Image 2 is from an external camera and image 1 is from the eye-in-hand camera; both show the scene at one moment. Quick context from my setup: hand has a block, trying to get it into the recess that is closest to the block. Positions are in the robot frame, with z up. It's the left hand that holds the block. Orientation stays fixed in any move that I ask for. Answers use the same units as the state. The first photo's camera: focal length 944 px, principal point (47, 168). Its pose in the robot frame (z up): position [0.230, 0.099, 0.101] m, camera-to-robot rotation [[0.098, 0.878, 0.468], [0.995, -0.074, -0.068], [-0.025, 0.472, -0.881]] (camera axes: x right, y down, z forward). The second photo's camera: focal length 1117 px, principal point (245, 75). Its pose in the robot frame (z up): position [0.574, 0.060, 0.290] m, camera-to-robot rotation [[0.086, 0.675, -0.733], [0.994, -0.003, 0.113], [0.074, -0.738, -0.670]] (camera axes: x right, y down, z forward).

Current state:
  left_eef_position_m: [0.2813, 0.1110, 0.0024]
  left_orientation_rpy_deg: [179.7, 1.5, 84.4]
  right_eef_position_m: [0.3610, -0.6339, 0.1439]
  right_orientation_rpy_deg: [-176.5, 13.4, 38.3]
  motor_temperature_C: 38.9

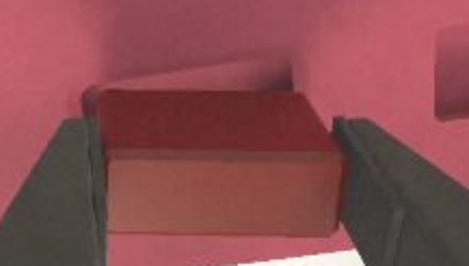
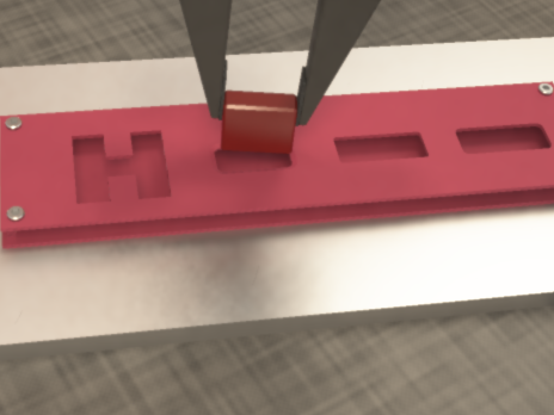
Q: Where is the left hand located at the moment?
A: [0.2813, 0.1110, 0.0024]

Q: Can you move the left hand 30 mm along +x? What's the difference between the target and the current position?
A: [0.0300, 0.0000, 0.0000]
